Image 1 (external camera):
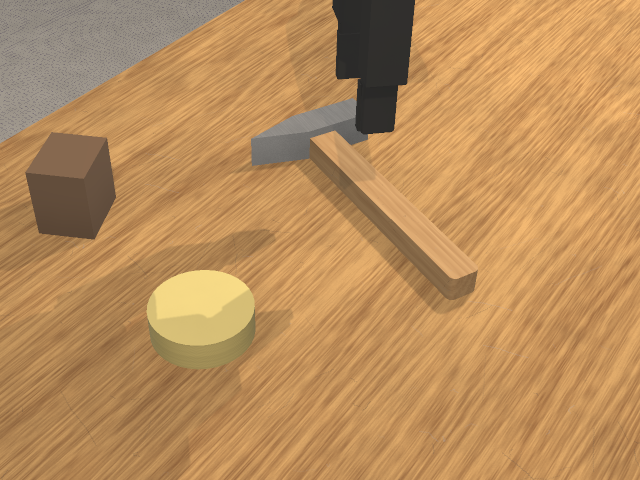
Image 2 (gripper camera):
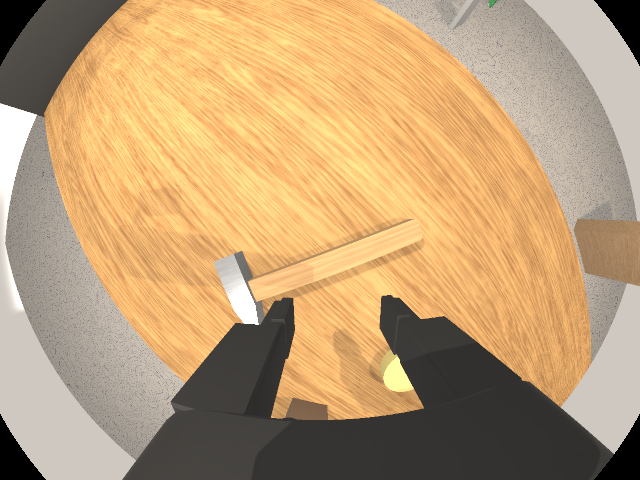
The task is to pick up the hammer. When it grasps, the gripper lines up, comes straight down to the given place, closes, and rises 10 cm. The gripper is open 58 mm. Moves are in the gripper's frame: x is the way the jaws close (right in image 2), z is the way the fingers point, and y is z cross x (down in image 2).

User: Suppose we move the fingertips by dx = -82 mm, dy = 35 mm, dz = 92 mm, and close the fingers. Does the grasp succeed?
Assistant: Yes.

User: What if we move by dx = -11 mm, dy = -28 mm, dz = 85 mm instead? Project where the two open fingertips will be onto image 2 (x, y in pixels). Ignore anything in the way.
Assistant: (291, 255) and (349, 255)

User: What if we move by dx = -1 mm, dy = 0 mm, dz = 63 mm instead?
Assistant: (301, 288) and (362, 287)
